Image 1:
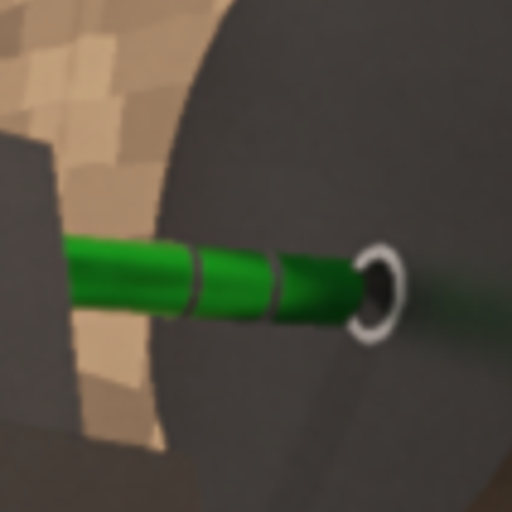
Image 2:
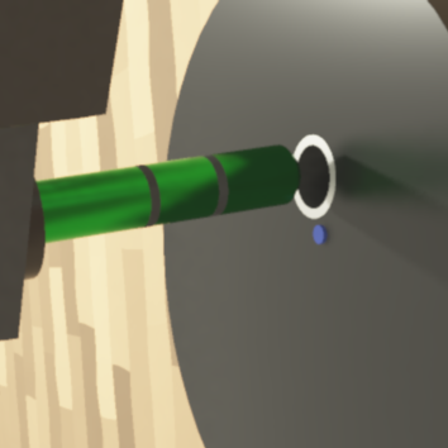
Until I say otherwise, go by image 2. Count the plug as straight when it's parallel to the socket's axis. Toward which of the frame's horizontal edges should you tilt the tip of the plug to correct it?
Toward the bottom edge
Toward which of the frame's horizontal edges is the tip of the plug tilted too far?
Toward the top edge
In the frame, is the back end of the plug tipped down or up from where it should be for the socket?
down
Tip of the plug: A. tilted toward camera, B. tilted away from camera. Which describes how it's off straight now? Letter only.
B
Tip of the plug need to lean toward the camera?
Yes
